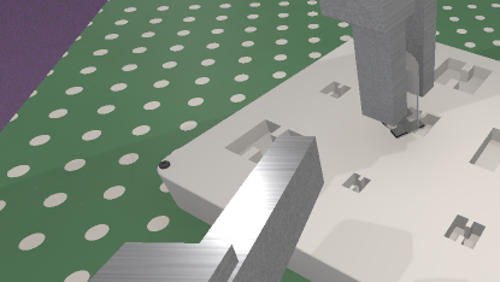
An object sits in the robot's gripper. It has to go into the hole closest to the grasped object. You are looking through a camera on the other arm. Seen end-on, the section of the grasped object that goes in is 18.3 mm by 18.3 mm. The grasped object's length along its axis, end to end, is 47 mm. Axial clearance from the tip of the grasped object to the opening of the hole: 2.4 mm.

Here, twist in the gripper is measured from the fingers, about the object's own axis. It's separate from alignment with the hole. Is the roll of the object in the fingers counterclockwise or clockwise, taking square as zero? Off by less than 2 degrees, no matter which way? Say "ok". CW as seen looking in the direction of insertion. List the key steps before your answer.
Across its tip, its midline runs from (396, 133) to (408, 128)
Square in the fingers, that would run from (398, 135) to (405, 127)
So it's rolled about 27° clockwise
Final answer: Clockwise

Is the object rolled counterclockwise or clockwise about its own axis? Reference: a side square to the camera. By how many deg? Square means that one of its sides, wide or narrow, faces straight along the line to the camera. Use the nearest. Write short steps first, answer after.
Across its tip, its midline runs from (396, 133) to (408, 128)
Square to the camera, that would run from (395, 131) to (409, 131)
So it's rolled about 30° counterclockwise
Final answer: Counterclockwise, 30 degrees

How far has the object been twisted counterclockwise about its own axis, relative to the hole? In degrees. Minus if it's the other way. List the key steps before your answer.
Across its tip, its midline runs from (396, 133) to (408, 128)
Matched to the hole, that would run from (398, 135) to (405, 127)
So it's rolled about 27° clockwise
Final answer: -27

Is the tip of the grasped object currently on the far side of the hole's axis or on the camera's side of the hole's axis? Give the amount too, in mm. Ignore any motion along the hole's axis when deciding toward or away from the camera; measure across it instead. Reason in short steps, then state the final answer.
Tip at (402, 131), hole at (416, 120)
Gap along the axis ≈ 2.4 mm
Pushed straight in, it lands at (402, 134)
Its miss has a component of 14.6 px towards the camera
Scale that way ≈ 1.07 px/mm
Offset = 14.6 / 1.07 = 13.6 mm
Final answer: Camera's side, 13.6 mm
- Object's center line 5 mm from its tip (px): (402, 124)
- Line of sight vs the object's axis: 50 degrees
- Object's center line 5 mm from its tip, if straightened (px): (402, 124)
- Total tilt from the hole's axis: 2 degrees
